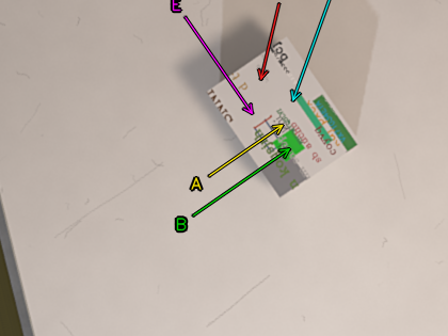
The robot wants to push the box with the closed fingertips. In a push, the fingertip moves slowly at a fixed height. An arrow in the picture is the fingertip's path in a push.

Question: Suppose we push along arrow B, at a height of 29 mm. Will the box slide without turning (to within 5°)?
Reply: No
